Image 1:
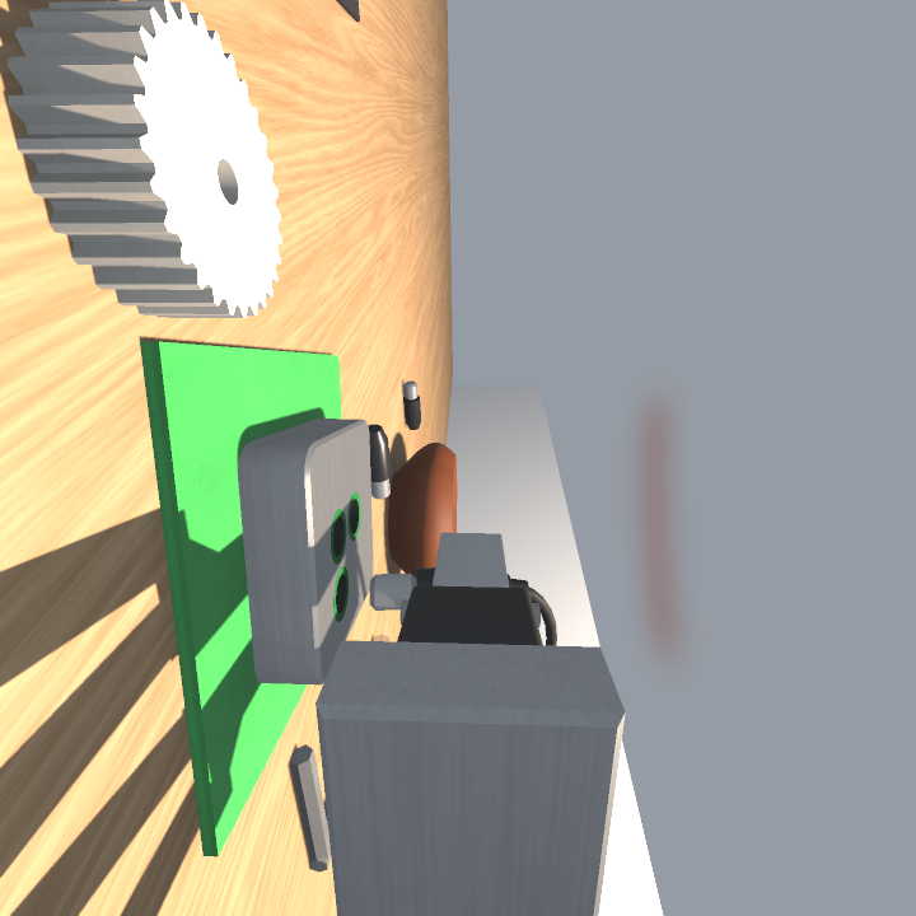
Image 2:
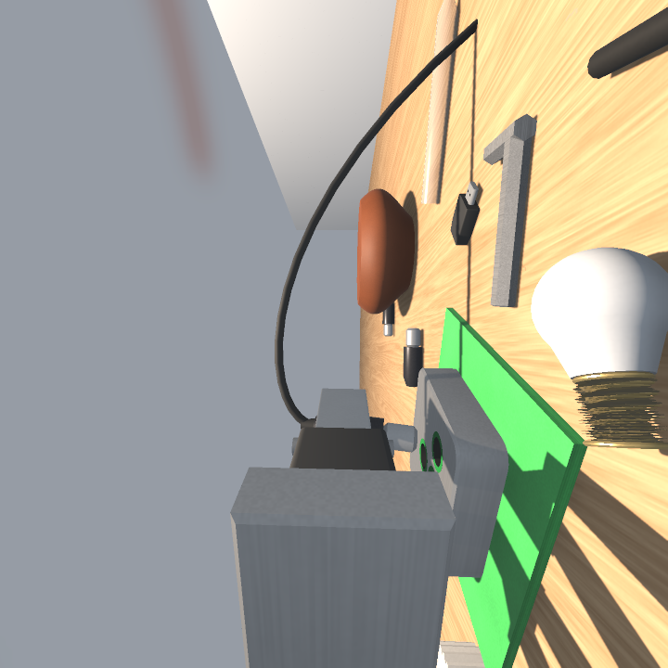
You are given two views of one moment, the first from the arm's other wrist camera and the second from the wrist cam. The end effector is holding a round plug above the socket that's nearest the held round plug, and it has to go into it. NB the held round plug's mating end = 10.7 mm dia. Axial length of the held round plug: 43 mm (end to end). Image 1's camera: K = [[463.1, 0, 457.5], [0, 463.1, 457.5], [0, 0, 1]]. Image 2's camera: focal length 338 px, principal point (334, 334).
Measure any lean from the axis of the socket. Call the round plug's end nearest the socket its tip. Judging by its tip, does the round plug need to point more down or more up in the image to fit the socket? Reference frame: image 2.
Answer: up
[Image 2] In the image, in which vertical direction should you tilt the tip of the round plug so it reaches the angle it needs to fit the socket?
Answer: Up
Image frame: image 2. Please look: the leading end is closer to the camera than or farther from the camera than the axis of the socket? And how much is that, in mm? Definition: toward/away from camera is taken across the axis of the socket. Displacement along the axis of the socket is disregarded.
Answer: farther, 3 mm
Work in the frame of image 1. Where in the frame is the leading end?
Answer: (370, 592)
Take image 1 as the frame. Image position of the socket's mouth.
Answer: (341, 593)
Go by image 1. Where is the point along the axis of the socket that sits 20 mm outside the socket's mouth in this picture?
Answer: (409, 595)
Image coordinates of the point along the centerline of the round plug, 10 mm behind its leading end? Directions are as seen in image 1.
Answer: (403, 591)
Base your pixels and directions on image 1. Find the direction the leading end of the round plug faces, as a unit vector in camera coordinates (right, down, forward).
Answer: [-0.99, -0.01, -0.12]
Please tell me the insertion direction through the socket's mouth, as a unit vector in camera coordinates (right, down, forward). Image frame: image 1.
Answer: [-1.00, -0.01, 0.03]
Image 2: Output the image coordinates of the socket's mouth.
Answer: (437, 451)
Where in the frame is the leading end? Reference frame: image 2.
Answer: (416, 439)
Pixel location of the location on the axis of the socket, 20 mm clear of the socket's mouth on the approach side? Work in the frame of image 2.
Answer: (387, 450)
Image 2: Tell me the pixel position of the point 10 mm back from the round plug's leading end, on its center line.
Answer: (392, 436)
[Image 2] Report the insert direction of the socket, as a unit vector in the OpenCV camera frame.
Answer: [1.00, 0.01, -0.03]
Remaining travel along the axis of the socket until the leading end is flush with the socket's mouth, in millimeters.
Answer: 7 mm
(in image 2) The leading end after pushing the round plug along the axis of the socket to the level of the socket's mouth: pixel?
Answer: (434, 439)
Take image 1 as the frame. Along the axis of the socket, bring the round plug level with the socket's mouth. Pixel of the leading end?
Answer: (346, 591)
